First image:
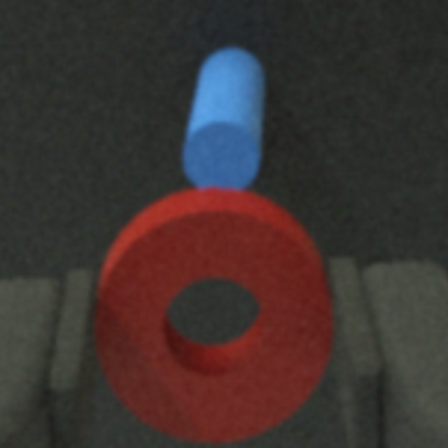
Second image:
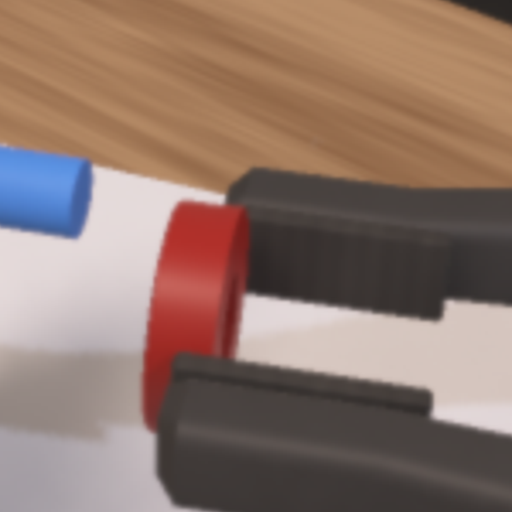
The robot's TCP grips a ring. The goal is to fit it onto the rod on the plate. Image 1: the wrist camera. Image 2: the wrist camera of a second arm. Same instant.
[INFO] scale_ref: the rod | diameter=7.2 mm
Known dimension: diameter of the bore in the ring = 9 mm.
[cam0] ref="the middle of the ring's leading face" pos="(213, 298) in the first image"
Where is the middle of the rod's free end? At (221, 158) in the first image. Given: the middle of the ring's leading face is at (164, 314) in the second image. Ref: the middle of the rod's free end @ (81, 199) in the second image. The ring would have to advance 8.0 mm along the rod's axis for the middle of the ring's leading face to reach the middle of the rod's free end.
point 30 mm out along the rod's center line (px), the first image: (203, 281)
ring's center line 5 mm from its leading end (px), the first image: (214, 322)
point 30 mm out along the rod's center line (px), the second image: (418, 253)
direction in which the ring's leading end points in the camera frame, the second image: [-0.98, -0.11, 0.18]
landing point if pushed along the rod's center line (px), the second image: (80, 299)
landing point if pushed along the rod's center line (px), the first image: (217, 264)
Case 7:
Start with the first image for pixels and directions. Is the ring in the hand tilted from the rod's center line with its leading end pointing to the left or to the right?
left
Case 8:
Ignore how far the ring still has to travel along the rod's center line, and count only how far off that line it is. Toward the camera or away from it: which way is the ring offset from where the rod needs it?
Away
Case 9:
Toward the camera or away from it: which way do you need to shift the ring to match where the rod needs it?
Toward
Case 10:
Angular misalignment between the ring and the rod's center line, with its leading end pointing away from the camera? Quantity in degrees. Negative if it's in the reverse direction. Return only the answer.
-0.5
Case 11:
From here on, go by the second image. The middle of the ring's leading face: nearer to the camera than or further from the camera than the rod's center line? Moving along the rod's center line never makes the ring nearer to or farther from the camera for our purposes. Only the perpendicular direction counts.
further
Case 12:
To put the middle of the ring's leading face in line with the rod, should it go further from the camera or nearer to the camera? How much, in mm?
5.6 mm nearer
